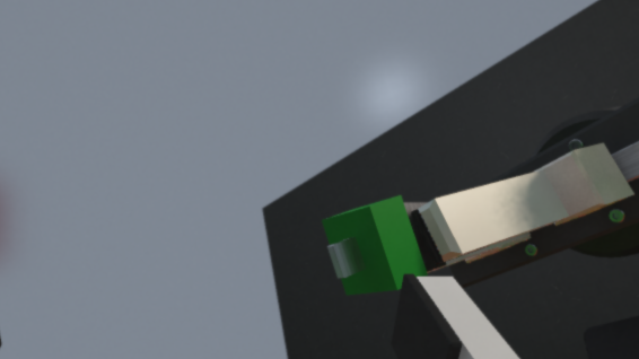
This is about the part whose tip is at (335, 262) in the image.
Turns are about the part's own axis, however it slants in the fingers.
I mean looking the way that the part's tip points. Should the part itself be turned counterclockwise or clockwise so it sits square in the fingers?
clockwise
